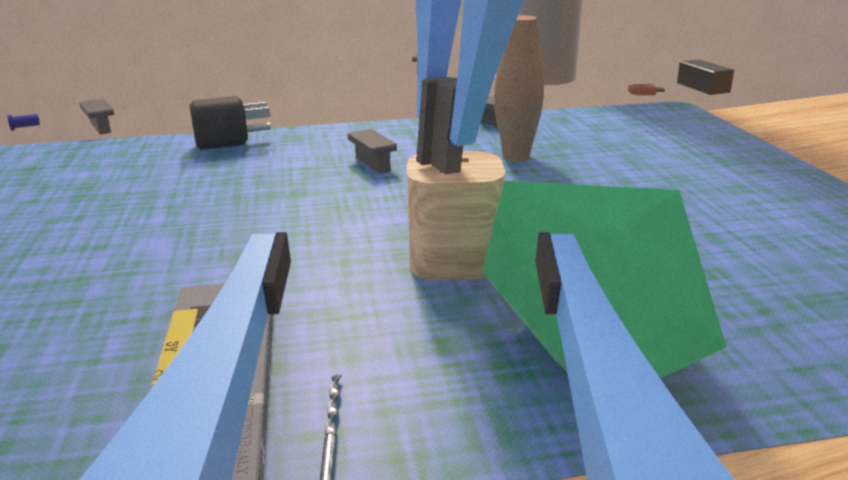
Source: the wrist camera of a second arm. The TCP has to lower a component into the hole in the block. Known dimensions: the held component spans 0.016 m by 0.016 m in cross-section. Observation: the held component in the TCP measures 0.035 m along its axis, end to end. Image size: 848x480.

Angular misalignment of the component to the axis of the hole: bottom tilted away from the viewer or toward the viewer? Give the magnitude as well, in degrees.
toward, 0.4 degrees

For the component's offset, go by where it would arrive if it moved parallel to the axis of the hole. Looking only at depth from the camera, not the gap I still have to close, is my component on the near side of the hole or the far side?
It's on the near side.

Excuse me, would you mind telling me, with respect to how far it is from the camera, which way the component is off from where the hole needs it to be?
Too near the camera

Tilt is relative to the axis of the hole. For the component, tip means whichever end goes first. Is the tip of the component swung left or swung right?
It's swung left.

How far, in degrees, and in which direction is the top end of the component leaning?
5.2° to the right

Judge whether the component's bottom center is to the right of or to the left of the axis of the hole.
left

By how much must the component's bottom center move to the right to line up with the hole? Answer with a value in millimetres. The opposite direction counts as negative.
2.8

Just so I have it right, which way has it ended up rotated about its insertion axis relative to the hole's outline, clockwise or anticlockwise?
Anticlockwise

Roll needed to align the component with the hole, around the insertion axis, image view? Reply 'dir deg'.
cw 28.8
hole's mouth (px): (449, 165)
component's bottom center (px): (442, 167)
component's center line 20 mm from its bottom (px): (446, 119)
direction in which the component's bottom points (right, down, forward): [-0.08, 0.90, 0.43]

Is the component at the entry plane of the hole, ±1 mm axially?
yes
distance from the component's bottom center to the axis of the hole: 5.2 mm
